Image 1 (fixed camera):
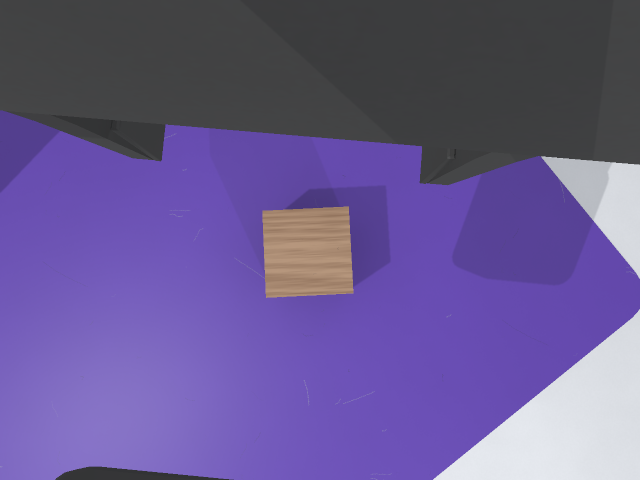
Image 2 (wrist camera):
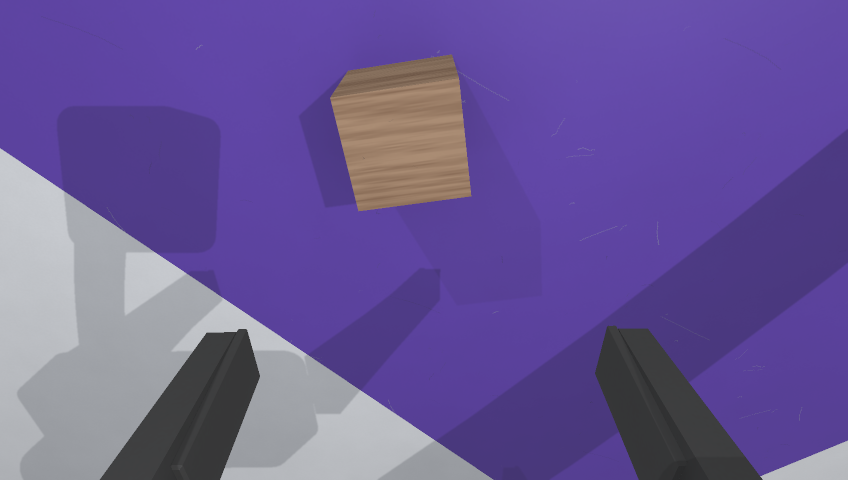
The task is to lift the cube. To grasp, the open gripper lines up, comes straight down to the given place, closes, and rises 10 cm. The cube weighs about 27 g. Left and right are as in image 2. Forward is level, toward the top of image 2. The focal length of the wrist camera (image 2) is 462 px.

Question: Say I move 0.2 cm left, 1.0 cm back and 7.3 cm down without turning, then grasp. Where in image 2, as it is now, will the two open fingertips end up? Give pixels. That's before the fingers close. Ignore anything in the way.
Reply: [314, 229] and [526, 227]

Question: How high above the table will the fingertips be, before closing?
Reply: 1.5 cm

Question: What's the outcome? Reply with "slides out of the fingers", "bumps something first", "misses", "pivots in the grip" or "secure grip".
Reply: misses
